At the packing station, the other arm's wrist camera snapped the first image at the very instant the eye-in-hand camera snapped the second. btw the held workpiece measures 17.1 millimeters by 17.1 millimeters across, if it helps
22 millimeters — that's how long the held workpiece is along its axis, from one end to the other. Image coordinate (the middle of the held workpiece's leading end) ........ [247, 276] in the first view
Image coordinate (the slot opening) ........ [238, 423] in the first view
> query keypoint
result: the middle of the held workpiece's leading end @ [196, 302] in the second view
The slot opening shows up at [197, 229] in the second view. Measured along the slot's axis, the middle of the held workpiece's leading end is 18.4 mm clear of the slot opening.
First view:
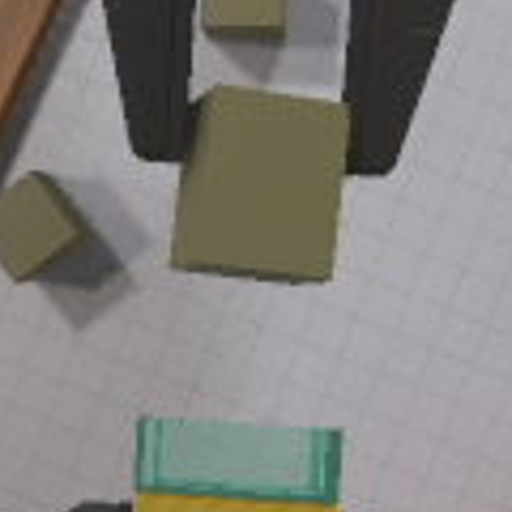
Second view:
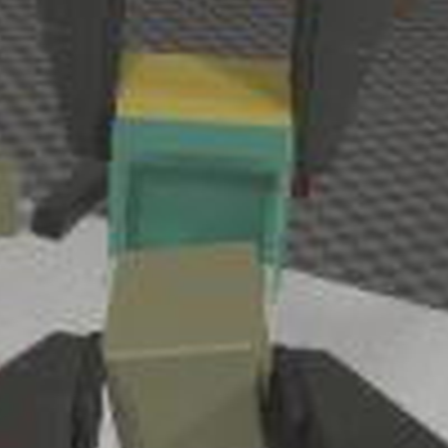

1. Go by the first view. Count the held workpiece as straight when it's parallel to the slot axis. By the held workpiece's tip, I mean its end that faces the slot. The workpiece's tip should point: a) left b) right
b
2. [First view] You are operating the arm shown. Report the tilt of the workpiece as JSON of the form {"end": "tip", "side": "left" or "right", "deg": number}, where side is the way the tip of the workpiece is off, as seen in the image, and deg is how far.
{"end": "tip", "side": "left", "deg": 3}
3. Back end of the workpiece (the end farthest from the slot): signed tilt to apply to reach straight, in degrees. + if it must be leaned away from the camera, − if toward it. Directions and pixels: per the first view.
3°
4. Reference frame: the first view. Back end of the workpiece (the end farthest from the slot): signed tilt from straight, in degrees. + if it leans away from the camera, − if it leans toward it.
-3°
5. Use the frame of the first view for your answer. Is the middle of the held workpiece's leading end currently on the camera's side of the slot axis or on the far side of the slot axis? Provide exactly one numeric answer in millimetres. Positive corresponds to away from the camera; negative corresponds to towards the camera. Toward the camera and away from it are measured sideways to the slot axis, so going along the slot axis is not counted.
-1.7
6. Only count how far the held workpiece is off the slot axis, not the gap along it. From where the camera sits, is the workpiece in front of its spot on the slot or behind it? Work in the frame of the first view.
in front
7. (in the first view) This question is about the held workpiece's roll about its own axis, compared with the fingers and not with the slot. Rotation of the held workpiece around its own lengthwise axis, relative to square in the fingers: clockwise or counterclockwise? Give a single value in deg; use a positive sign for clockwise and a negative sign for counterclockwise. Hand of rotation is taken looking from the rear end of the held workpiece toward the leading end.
-12
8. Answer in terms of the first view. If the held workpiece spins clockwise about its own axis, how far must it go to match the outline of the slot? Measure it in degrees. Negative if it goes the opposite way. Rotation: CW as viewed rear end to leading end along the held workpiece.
12
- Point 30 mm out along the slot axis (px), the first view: [254, 186]
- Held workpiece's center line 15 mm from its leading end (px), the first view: [260, 157]
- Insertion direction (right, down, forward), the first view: [-0.07, 1.00, -0.01]
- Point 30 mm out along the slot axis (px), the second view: [192, 372]
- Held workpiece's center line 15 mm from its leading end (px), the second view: [188, 374]
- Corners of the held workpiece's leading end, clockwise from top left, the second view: [118, 250], [256, 239], [271, 351], [139, 361]
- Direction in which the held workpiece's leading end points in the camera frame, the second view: [0.07, -0.55, 0.83]
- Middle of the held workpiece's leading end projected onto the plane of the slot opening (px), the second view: [199, 218]
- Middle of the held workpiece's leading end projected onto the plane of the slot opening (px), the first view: [237, 423]
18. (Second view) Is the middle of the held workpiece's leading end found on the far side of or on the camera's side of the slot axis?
Camera's side
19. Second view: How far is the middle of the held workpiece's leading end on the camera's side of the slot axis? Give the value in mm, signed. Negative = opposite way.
1.7
